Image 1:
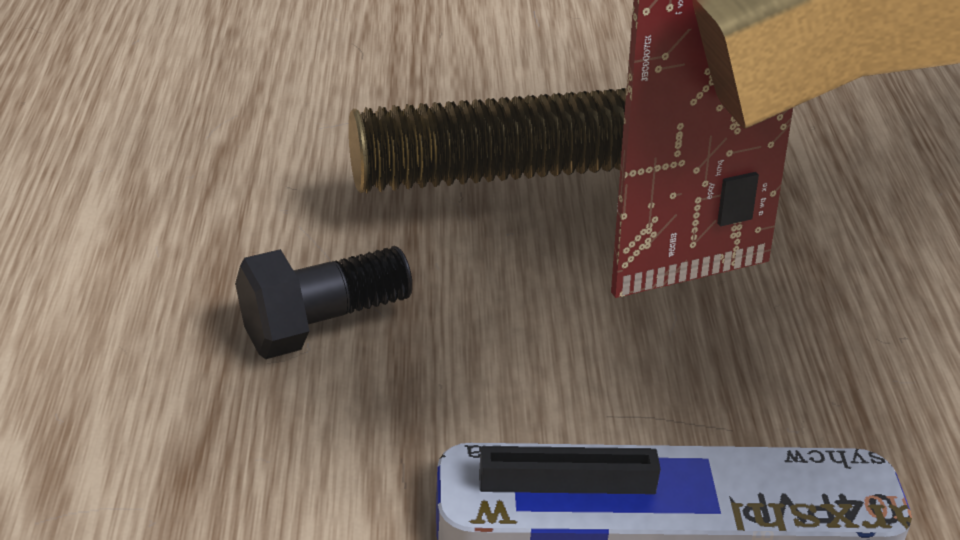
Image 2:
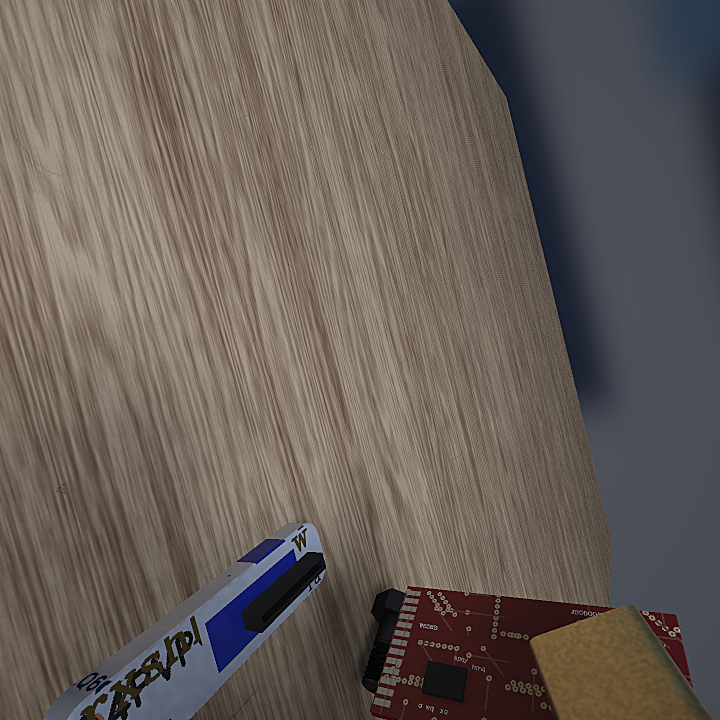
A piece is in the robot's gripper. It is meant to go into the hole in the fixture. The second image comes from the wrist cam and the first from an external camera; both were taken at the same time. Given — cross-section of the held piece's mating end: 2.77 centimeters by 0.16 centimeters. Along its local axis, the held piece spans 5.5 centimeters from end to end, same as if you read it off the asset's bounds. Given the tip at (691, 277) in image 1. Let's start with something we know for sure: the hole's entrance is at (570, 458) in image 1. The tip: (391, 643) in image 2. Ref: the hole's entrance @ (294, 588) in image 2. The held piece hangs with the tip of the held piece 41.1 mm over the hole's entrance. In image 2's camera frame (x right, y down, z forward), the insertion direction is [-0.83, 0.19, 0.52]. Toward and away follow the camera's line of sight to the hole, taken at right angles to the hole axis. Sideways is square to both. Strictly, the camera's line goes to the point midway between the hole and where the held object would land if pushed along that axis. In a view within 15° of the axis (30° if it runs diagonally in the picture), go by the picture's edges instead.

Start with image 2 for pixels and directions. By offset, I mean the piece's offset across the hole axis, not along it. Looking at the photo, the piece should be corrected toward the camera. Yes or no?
No
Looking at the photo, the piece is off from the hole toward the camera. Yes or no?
Yes
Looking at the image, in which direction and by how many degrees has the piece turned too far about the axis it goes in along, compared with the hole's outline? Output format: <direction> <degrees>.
counterclockwise 20.0
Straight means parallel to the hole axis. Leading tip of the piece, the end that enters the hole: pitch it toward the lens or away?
Away
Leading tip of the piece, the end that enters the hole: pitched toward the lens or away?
Toward the lens
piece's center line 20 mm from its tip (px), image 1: (704, 168)
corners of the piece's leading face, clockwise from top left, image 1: (610, 293), (763, 257), (769, 262), (615, 299)
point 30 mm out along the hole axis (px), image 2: (380, 597)
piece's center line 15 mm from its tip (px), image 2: (456, 655)
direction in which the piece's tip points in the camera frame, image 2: [-0.87, 0.15, 0.48]
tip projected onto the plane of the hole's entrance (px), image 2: (259, 622)
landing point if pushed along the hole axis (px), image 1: (656, 459)
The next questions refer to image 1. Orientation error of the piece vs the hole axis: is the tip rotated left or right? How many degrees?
right, 3.3 deg
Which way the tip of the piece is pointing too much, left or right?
It points too much to the right.
